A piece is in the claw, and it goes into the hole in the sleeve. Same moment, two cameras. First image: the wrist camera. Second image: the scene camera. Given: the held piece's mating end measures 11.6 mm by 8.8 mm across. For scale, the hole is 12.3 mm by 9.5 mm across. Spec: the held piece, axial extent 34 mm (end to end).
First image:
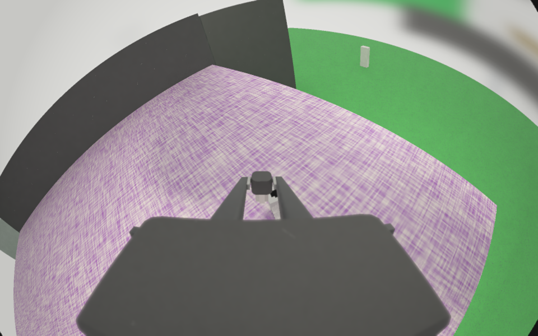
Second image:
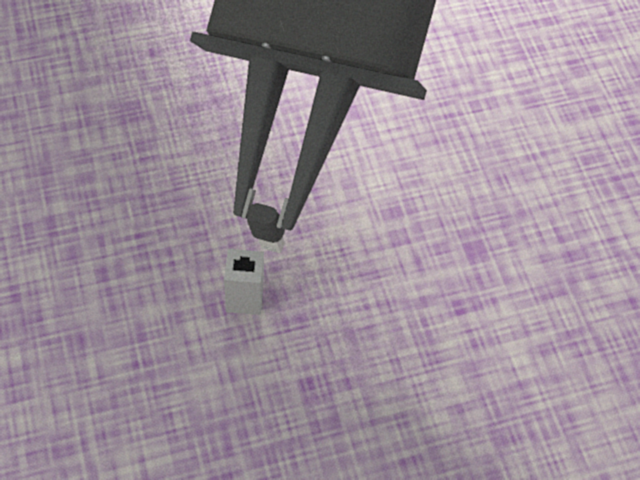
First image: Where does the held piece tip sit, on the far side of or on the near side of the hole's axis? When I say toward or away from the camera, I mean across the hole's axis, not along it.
Near side

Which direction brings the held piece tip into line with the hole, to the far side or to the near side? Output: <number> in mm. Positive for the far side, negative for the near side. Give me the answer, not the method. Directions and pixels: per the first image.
9

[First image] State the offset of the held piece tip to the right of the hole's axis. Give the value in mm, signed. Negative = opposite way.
-15

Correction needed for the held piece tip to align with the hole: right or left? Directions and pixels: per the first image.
Right

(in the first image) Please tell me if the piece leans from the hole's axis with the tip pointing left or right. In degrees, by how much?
Left, 11°

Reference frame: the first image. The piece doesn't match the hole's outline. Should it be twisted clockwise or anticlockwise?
anticlockwise

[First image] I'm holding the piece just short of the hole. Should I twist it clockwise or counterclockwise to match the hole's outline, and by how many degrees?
Counterclockwise, 18 degrees.
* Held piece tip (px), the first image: [262, 198]
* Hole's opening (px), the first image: [275, 192]
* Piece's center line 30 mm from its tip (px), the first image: [261, 178]
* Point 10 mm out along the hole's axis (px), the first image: [274, 186]
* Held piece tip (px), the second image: [273, 246]
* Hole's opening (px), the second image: [244, 265]
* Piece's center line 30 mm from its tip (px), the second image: [263, 217]
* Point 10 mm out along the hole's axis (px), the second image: [243, 257]
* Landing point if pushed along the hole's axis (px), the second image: [273, 255]
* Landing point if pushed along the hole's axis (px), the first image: [264, 204]

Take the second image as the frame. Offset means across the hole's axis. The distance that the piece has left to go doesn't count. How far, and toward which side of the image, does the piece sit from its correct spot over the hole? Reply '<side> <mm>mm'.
right 16mm

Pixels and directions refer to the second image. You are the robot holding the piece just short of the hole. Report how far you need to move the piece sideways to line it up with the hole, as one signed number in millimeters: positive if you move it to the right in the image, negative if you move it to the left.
-16 mm
